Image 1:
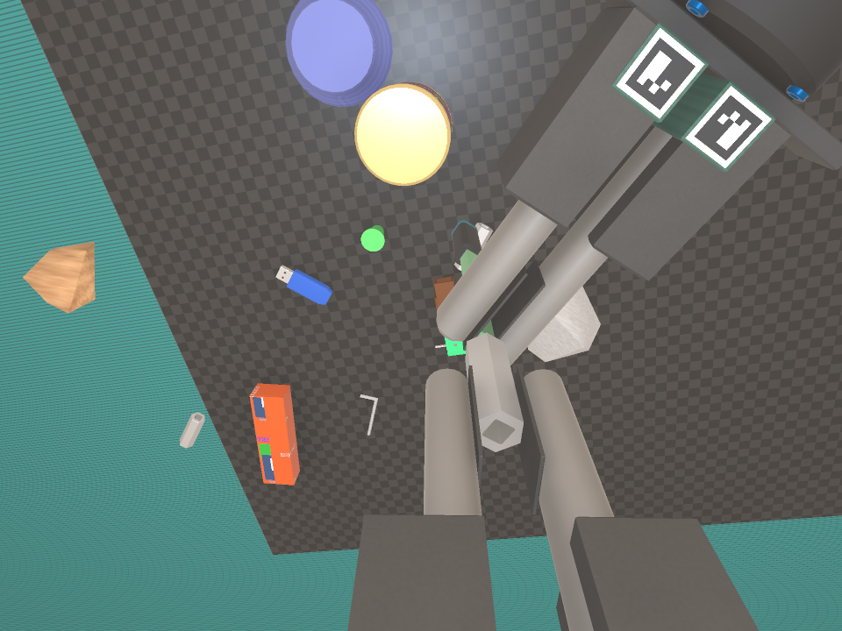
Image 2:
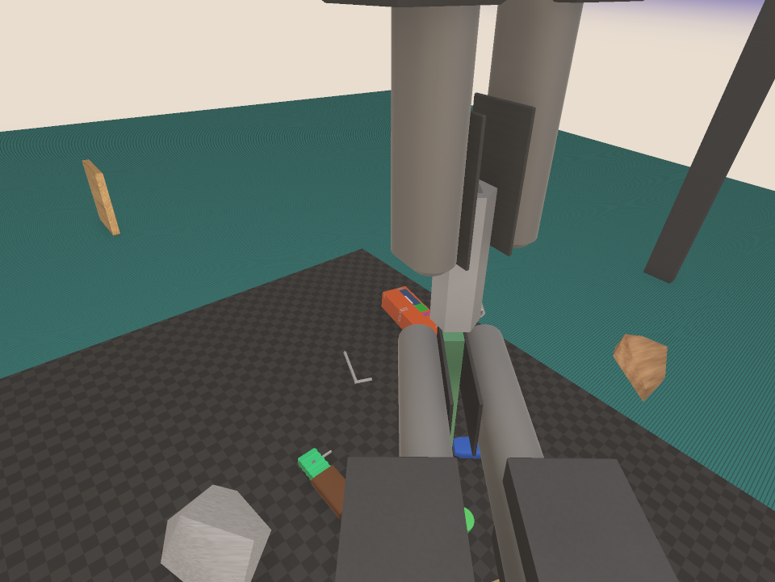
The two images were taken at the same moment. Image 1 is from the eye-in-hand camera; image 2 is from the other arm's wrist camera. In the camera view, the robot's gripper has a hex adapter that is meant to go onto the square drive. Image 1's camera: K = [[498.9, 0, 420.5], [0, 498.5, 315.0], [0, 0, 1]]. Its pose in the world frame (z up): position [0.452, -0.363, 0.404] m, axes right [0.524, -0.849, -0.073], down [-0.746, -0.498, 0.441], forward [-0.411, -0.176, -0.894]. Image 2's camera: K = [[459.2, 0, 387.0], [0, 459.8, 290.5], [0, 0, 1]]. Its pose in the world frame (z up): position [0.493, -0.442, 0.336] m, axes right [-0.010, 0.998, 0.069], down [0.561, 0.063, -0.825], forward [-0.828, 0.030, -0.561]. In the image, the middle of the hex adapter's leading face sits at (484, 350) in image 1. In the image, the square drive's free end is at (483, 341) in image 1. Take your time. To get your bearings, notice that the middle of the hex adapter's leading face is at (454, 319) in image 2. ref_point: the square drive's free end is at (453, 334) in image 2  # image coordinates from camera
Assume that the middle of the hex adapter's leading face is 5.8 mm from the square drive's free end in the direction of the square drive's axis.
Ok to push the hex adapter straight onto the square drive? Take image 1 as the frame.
Yes. It's lined up and straight, so slide it straight on.
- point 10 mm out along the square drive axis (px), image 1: (485, 357)
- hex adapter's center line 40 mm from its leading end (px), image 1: (498, 430)
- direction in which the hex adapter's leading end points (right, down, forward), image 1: [0.02, -0.48, 0.88]
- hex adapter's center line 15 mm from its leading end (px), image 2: (458, 276)
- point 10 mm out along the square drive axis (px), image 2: (455, 307)
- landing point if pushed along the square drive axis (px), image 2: (453, 334)
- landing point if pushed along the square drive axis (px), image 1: (483, 341)
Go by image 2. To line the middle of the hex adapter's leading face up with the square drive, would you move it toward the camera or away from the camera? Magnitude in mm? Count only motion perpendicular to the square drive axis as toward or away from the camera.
0.0 mm
